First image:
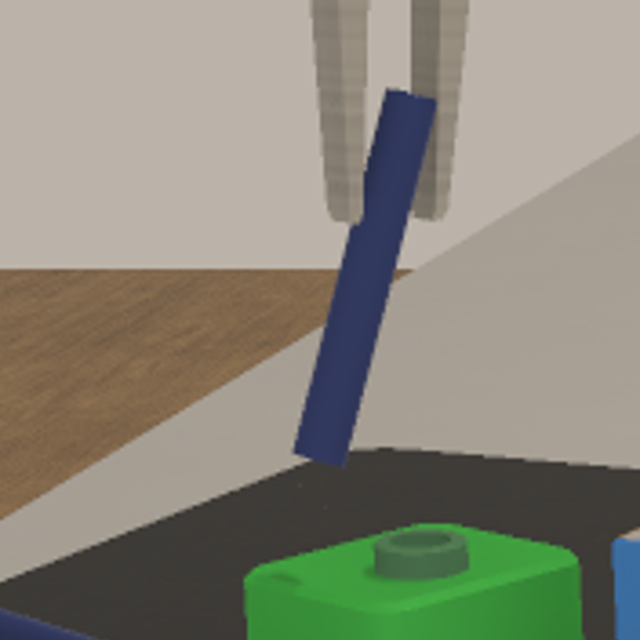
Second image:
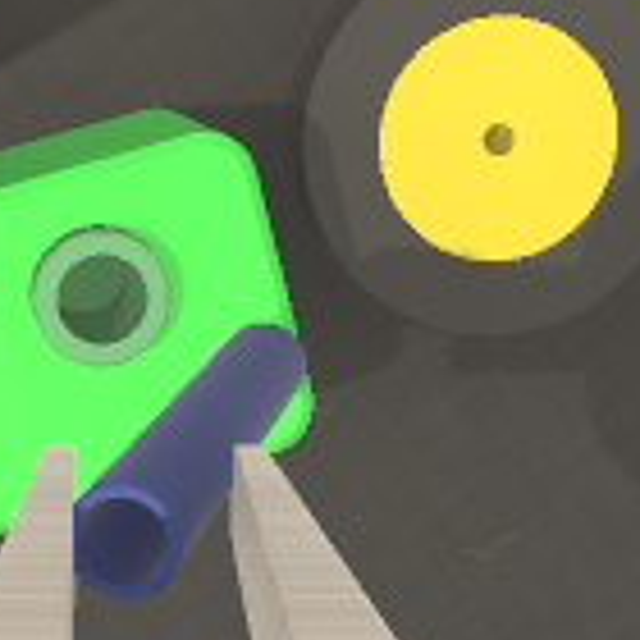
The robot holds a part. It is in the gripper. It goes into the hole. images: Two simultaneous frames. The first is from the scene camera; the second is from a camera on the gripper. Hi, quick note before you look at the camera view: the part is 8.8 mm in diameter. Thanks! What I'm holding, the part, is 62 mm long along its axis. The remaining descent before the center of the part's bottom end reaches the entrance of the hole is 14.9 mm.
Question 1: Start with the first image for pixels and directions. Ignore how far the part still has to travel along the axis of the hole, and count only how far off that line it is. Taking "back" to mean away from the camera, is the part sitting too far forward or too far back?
too far forward
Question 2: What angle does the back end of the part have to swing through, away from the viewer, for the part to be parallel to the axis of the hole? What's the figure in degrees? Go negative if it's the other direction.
-10
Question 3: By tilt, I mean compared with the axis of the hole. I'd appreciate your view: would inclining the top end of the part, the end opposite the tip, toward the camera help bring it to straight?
Yes
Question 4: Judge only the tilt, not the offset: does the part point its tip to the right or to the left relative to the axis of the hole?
Left
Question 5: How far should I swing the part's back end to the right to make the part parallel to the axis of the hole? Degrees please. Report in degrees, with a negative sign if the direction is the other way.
-18
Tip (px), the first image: x=318, y=459
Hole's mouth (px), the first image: x=420, y=539
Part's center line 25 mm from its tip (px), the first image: x=356, y=311
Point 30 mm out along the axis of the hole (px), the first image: x=409, y=360
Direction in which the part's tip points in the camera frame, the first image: [-0.25, 0.97, 0.02]
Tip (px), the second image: x=264, y=363
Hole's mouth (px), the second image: x=102, y=299
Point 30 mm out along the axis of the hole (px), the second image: x=135, y=352
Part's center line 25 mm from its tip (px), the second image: x=218, y=421
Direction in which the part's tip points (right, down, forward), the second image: [0.25, -0.20, 0.95]
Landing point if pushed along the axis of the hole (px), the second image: x=239, y=337
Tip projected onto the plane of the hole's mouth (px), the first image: x=323, y=548
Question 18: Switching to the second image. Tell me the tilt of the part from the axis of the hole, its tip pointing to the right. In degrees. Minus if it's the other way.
20
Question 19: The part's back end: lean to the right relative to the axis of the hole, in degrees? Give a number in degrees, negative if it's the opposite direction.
-20
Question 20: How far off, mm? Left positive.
-15.3 mm
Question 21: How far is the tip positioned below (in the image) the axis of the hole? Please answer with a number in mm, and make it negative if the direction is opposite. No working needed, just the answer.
4.5
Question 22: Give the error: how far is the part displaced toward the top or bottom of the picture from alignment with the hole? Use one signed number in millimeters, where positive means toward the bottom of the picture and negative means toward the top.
+4.5 mm
